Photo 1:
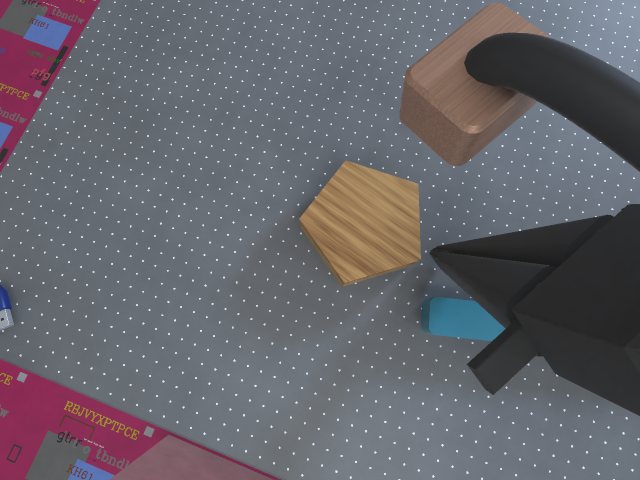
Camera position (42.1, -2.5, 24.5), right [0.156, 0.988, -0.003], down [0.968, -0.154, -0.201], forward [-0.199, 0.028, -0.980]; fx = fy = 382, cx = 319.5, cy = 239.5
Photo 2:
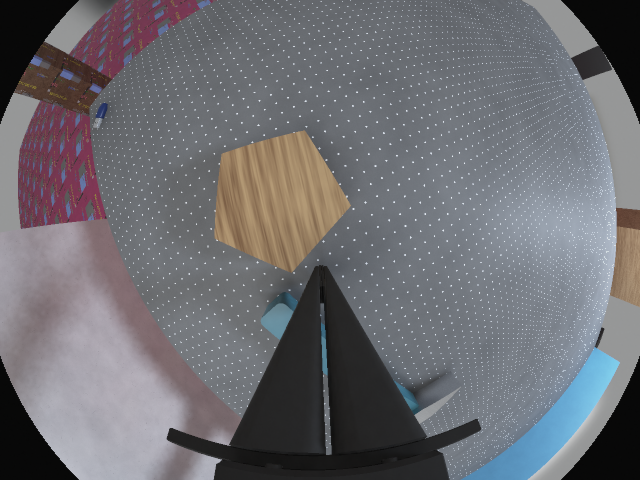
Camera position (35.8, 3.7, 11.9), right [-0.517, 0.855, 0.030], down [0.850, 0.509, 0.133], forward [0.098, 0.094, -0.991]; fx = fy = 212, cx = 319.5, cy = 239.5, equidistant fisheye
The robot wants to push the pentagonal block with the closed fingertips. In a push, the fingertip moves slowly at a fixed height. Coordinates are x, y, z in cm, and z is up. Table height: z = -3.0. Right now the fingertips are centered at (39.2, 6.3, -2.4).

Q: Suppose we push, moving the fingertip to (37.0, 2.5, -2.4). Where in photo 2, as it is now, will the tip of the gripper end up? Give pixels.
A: (289, 219)

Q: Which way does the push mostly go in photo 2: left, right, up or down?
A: up

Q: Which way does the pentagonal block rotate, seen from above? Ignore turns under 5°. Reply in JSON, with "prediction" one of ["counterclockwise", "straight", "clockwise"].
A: {"prediction": "straight"}

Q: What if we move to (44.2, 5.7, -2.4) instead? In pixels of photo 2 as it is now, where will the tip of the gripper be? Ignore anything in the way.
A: (279, 322)

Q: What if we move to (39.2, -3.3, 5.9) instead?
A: (119, 203)

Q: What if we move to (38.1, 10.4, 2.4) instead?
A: (399, 317)

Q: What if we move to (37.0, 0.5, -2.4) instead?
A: (264, 203)
